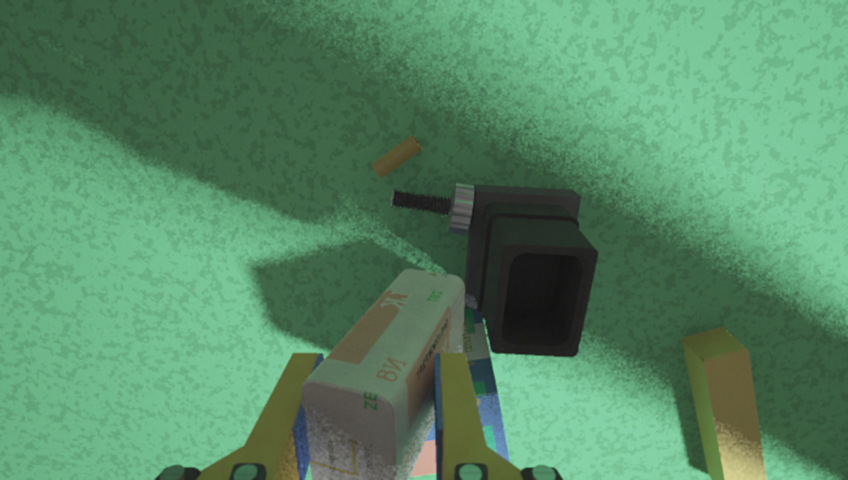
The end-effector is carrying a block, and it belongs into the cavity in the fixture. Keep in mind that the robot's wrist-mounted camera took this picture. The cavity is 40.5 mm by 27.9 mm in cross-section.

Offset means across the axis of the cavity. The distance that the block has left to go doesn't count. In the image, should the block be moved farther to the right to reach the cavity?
Yes

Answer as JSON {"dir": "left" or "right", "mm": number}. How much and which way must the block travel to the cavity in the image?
{"dir": "right", "mm": 42.1}

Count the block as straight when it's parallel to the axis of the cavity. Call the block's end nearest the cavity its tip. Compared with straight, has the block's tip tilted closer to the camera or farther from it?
Farther from the camera.

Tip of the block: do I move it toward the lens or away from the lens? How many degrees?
Toward the lens, 5°

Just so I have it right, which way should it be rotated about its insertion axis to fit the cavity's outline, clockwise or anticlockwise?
Clockwise

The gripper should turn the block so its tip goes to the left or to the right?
So the tip goes to the left.
